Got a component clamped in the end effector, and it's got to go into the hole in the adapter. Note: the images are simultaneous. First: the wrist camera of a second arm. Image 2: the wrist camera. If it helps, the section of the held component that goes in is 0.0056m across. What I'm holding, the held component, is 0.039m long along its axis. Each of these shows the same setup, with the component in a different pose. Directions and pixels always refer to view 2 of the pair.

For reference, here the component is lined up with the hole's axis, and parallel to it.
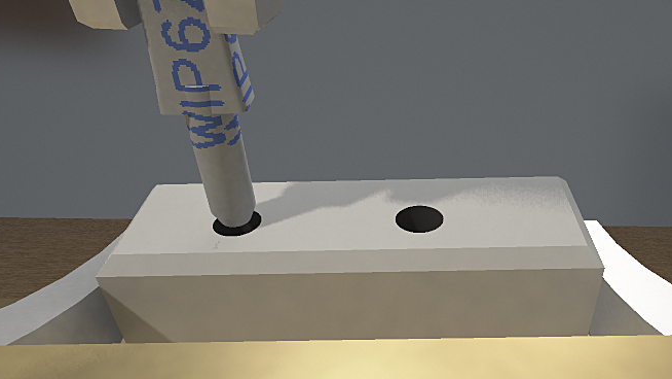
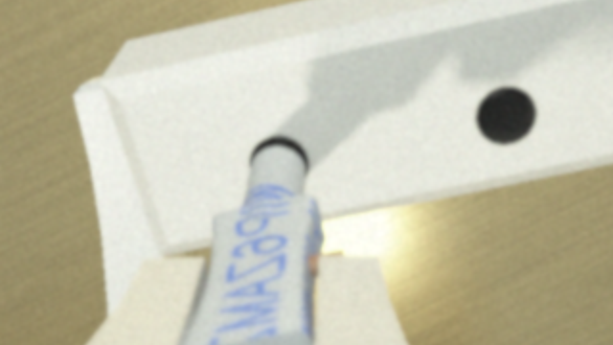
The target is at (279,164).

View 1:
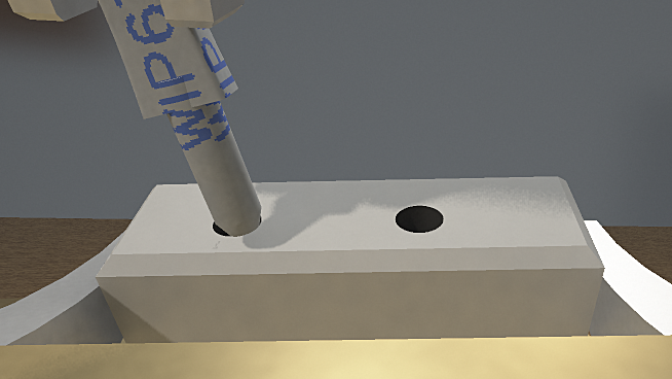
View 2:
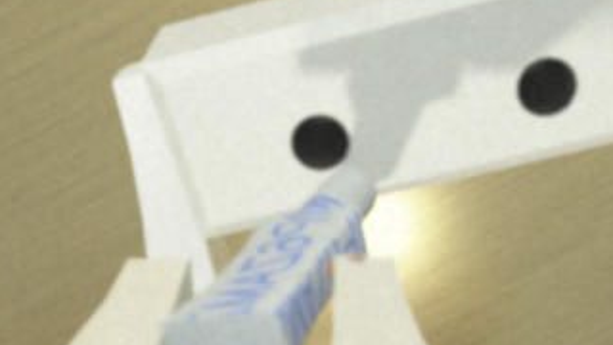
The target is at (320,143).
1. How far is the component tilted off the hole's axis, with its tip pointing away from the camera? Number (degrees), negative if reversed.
5

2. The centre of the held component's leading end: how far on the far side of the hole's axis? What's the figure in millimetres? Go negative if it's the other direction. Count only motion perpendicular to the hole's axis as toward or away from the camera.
4.0

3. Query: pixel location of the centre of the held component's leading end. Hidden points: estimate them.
(355,188)

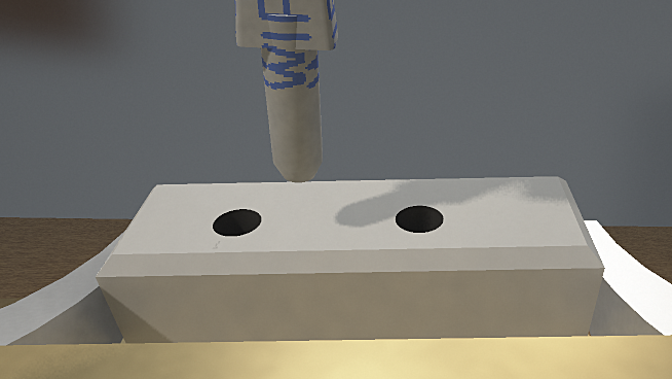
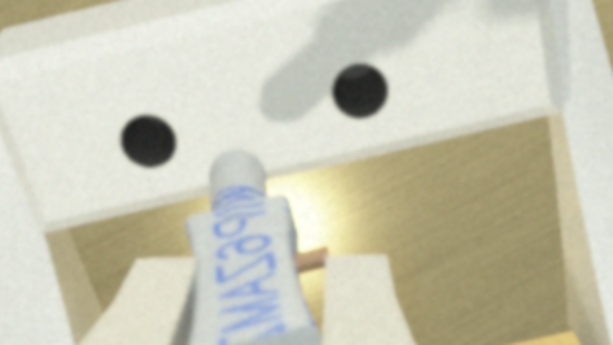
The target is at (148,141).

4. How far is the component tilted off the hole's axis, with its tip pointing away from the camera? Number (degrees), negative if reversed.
1

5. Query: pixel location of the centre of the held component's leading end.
(236,168)

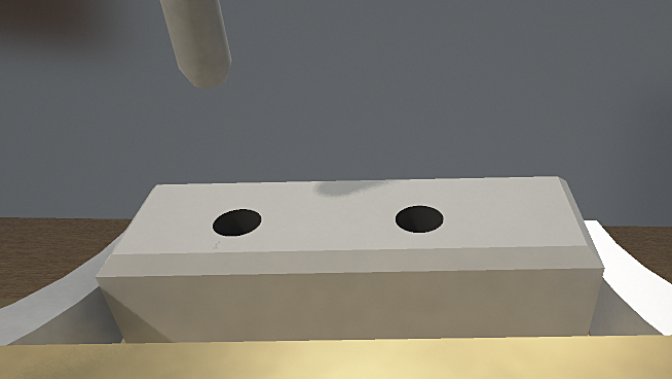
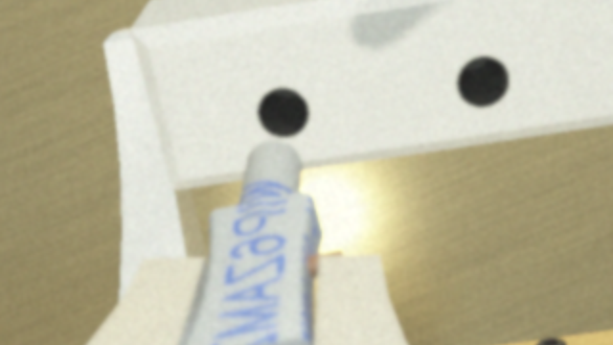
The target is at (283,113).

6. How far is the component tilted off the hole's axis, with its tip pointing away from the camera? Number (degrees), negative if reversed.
-1

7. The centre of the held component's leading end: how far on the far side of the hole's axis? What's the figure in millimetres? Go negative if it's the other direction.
-1.3

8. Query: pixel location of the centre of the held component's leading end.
(275,158)
